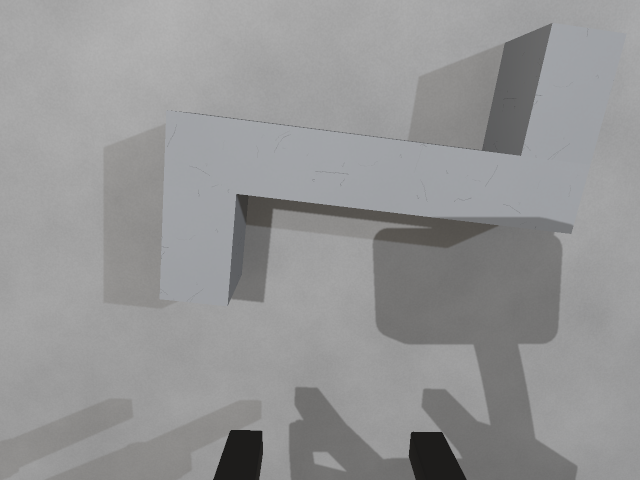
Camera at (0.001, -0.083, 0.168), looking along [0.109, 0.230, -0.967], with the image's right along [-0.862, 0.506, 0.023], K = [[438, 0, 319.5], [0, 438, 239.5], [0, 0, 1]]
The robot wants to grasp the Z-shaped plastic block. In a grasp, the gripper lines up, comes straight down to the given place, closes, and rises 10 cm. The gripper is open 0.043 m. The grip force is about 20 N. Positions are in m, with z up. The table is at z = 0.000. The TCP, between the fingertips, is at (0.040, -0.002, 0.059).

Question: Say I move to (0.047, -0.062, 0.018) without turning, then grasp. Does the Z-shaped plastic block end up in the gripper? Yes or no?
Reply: Yes

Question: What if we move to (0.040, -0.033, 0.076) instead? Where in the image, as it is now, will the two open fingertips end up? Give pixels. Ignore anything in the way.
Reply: (185, 399) and (366, 401)

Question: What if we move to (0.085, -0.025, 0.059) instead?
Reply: (88, 453) and (237, 454)
